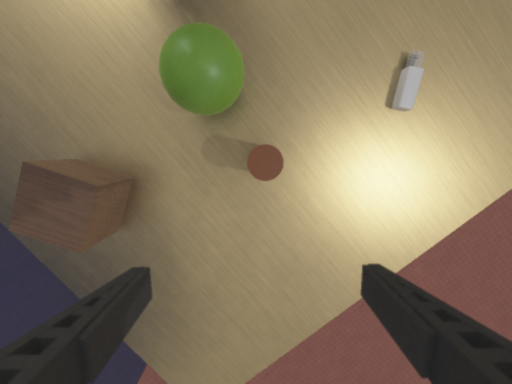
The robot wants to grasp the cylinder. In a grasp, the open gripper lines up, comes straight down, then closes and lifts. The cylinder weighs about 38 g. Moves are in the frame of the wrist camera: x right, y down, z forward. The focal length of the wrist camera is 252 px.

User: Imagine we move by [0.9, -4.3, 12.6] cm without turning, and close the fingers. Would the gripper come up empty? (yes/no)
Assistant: yes

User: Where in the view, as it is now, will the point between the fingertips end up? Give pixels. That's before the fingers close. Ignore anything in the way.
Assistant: [266, 179]

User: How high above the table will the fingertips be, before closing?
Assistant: 4.7 cm
